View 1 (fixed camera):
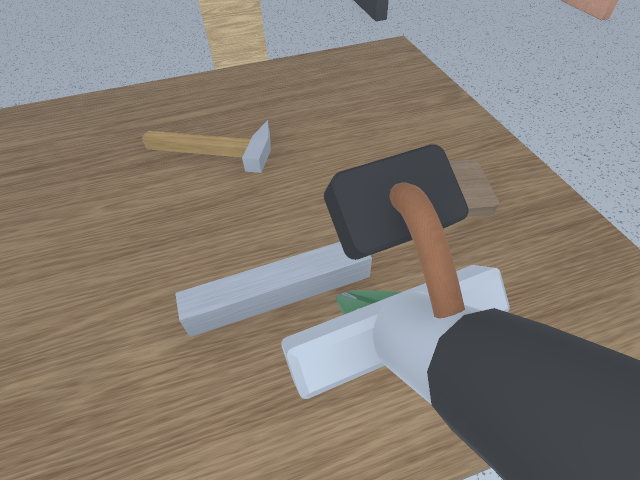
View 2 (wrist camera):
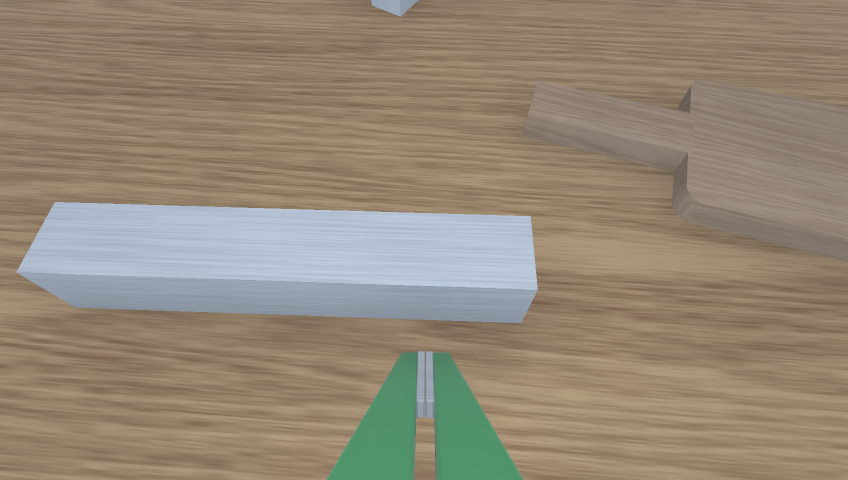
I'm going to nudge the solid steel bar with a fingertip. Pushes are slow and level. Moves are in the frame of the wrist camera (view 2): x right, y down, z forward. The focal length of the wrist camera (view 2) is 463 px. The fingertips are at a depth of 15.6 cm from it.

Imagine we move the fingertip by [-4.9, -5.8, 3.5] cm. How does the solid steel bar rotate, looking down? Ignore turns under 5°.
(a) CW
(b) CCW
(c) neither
b

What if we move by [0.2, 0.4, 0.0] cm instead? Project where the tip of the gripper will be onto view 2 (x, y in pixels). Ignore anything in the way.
[431, 371]
